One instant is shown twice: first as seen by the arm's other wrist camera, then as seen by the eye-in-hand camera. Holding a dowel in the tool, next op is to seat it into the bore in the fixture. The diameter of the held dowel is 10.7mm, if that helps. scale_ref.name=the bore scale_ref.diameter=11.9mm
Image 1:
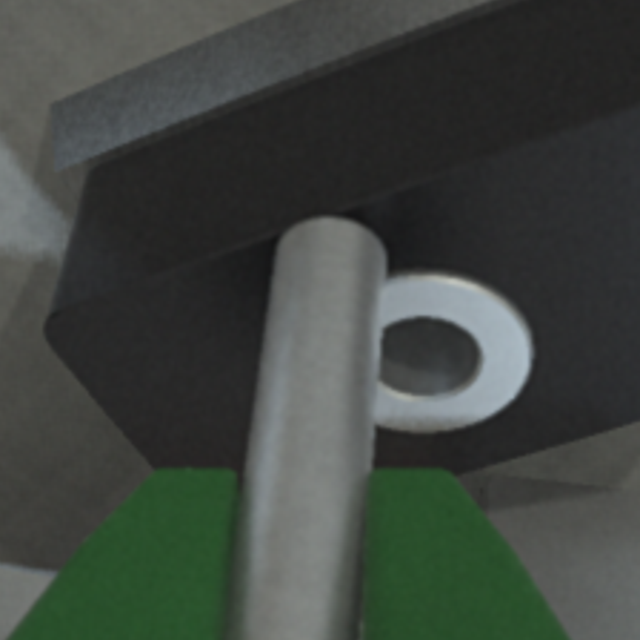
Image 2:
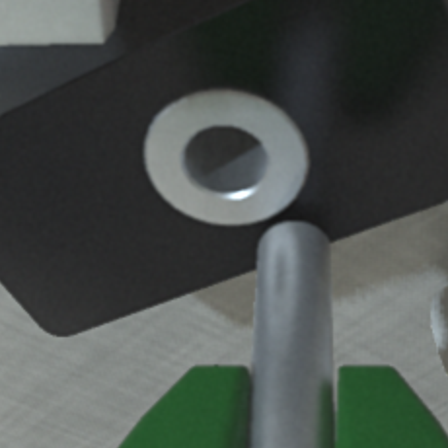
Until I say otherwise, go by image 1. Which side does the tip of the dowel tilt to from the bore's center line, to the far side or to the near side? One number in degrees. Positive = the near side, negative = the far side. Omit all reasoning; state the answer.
3
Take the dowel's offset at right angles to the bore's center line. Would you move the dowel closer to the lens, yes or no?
No
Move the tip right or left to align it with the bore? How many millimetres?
right, 9.6 mm
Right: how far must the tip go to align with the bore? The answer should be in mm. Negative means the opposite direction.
9.6
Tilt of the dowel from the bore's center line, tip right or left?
right
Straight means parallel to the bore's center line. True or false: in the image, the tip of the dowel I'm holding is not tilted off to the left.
True
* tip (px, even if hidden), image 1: (332,252)
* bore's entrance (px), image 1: (423,360)
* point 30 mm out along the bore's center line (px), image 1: (422,592)
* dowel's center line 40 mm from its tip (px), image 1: (295,597)
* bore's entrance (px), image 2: (225,162)
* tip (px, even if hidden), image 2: (294,246)
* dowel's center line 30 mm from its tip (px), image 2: (291,394)
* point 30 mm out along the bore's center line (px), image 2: (200,314)
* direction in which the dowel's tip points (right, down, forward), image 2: [-0.04, -0.61, 0.79]
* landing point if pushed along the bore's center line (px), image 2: (295,245)
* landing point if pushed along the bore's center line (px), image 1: (332,249)
